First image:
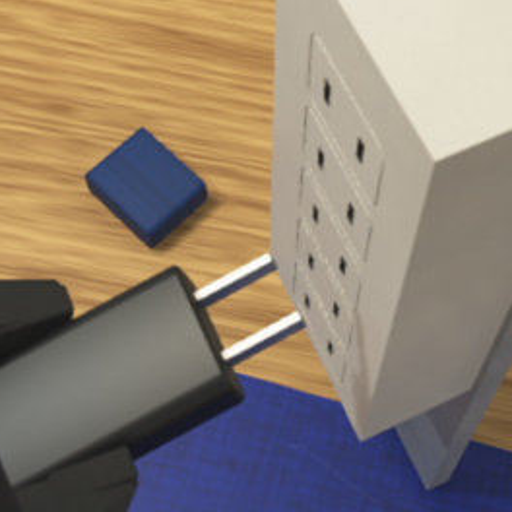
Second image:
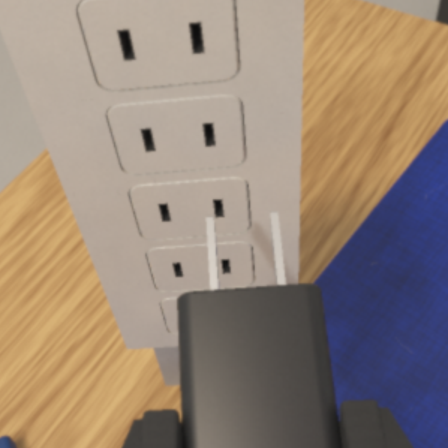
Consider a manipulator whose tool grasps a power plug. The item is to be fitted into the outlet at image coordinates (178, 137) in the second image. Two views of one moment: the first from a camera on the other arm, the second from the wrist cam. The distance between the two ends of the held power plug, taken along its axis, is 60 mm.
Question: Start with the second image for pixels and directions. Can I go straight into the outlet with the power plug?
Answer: No. Swing the power plug's tail end 13.6° toward the camera, pivoting on its tip. Move the power plug 12.2 mm left and 8.8 mm toward the camera. Then slide it straight in.
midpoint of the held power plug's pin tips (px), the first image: [288, 289]
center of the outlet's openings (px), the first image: [335, 186]
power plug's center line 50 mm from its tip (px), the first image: [53, 416]
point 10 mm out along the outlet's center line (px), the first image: [288, 205]
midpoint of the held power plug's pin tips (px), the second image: [242, 219]
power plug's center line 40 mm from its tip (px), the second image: [259, 426]
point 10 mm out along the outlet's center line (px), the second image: [178, 174]
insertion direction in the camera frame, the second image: [-0.01, -0.77, 0.63]
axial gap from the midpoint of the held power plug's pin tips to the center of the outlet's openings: 15.1 mm
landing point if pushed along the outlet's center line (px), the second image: [237, 163]
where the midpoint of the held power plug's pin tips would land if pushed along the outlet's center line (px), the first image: [359, 258]
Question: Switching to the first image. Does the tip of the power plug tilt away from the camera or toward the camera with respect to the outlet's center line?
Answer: toward
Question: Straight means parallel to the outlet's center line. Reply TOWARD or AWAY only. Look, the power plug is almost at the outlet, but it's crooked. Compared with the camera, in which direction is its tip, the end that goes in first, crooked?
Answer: TOWARD
